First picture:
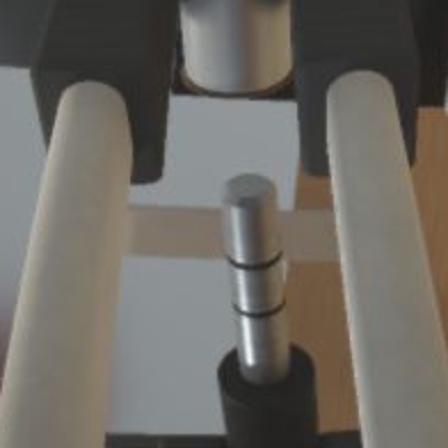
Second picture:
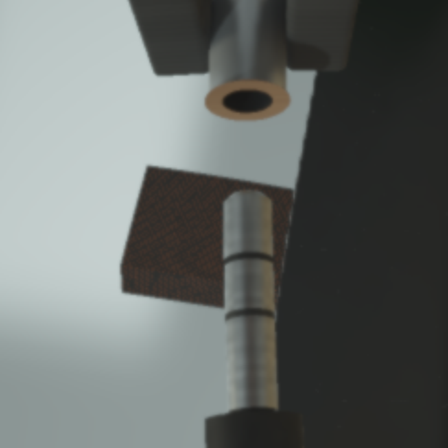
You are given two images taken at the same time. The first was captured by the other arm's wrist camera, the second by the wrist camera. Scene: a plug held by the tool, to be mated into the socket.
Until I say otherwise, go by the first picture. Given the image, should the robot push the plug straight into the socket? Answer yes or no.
Yes. It's lined up and straight, so push it straight in.
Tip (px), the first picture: (247, 184)
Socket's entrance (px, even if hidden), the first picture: (238, 68)
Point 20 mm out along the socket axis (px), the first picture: (250, 220)
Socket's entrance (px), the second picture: (247, 101)
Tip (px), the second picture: (247, 196)
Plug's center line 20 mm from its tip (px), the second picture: (250, 340)
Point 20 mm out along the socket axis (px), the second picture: (247, 232)
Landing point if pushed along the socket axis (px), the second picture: (247, 101)
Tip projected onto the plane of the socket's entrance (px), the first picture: (239, 69)
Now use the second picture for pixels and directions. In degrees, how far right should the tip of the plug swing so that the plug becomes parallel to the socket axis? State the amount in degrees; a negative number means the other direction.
0
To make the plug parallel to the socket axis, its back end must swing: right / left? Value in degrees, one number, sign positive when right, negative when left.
0
